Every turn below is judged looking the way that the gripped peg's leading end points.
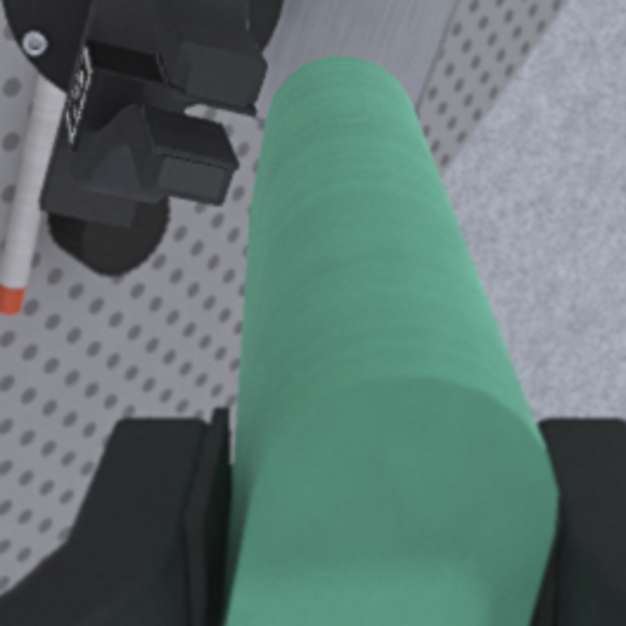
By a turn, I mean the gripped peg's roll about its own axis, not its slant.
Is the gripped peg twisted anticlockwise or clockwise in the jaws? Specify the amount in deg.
Clockwise, 11.5 deg
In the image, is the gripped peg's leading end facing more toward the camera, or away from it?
Away
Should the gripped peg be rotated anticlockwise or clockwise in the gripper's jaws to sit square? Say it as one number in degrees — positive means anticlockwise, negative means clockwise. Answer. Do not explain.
11.5
